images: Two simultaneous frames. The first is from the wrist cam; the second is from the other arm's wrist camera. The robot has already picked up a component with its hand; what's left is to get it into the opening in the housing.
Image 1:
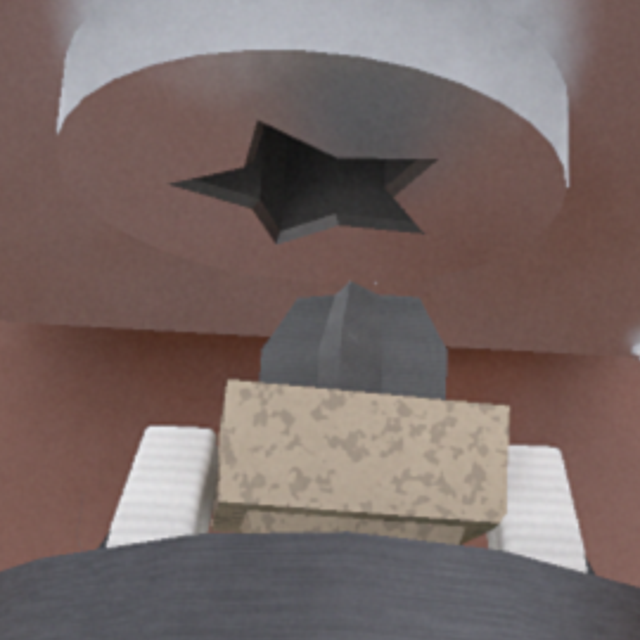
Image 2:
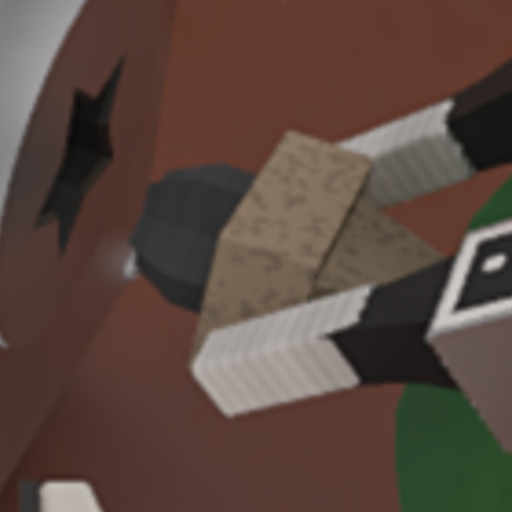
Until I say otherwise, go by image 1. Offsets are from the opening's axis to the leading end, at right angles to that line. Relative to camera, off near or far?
Far

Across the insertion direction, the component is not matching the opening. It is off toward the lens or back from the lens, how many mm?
Back from the lens, 11.5 mm.

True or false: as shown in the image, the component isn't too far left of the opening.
True

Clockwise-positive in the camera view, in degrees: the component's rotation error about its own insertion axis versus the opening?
8°

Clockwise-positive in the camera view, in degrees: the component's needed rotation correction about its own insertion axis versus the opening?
-8°

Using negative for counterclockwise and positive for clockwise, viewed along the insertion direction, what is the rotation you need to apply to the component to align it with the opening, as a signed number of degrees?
-8°
